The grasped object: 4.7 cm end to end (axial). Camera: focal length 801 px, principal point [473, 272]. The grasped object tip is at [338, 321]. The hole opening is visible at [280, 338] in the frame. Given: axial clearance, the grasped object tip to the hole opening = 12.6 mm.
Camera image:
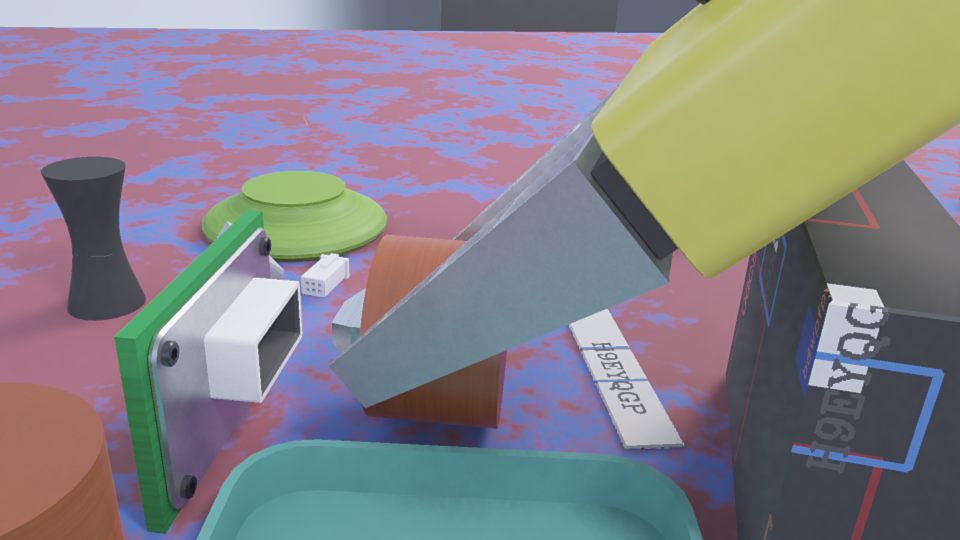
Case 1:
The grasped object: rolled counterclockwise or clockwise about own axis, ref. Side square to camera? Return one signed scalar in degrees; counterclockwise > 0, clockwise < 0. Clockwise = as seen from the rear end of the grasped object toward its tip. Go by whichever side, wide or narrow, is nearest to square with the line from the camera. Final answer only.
26.8
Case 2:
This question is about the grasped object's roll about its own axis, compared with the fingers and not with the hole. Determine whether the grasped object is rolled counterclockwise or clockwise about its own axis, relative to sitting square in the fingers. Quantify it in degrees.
clockwise, 0.1°
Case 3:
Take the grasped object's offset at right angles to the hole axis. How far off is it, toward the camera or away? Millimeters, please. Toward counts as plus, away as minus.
-10.3 mm
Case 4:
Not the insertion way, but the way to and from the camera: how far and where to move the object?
10.3 mm closer to the camera
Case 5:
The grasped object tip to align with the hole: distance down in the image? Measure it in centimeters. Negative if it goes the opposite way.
0.62
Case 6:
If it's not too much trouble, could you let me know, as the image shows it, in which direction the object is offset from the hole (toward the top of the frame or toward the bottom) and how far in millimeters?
Toward the top of the frame, 6.2 mm
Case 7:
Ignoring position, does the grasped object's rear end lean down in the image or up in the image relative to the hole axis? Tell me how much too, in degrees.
0.0°
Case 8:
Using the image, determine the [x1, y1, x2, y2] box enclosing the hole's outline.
[259, 291, 299, 391]
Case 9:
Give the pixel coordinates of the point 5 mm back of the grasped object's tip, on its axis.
[356, 322]
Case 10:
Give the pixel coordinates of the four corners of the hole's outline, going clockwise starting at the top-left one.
[297, 291], [299, 332], [262, 391], [259, 346]
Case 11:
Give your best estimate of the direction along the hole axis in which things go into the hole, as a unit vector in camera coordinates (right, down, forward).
[-0.99, -0.08, 0.08]
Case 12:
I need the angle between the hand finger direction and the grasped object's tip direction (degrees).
44.8°
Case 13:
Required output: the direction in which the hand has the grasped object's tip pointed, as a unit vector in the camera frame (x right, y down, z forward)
[-0.99, -0.08, 0.08]
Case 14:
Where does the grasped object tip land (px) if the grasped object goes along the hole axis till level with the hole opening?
[294, 317]
